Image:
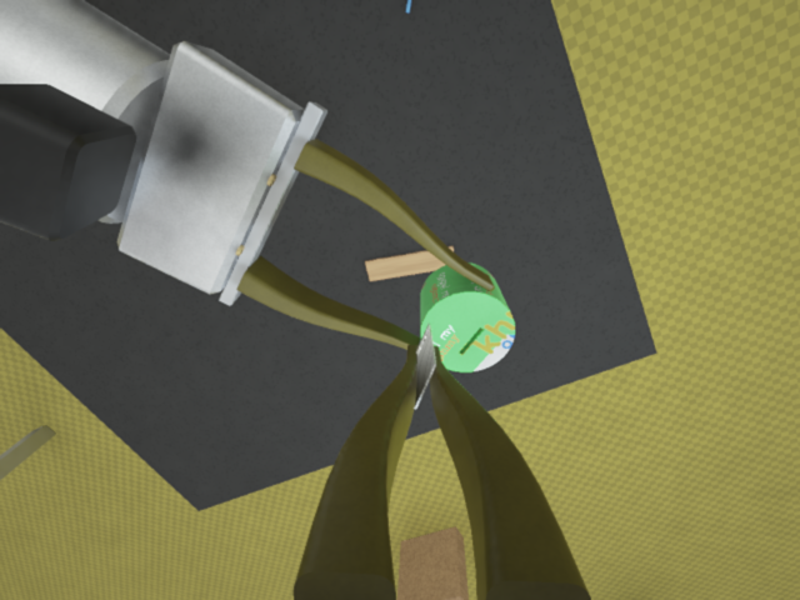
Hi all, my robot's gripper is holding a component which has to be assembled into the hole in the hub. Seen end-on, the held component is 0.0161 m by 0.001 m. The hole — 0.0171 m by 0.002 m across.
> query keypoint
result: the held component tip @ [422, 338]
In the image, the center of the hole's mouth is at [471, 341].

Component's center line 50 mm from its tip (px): [425, 384]
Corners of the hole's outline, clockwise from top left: [480, 327], [483, 329], [462, 354], [458, 352]
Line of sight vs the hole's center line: 34 degrees
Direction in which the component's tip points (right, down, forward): [0.03, -0.15, 0.99]
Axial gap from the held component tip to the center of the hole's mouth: 0.76 cm
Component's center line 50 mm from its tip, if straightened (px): [423, 422]
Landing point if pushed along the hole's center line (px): [422, 329]
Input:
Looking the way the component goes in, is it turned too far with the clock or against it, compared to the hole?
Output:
Against it
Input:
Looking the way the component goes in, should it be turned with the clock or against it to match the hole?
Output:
With it
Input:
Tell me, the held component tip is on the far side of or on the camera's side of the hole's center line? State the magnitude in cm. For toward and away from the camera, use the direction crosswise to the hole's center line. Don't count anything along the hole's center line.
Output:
Camera's side, 0.95 cm
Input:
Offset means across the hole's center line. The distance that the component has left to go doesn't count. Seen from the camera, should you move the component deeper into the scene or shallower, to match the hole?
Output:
Deeper
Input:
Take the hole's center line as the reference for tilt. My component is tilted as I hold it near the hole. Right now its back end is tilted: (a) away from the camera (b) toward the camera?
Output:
b
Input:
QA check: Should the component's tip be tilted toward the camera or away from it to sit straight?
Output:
The tip should be tilted 16° toward the camera.
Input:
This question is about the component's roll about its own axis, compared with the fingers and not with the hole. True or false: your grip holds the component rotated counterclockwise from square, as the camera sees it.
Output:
False
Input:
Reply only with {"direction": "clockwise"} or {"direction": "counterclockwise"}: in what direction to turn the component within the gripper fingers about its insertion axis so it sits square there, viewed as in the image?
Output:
{"direction": "counterclockwise"}
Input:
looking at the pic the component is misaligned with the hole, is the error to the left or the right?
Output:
to the left
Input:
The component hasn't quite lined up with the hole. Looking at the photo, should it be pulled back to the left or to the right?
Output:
It should be pulled back to the right.
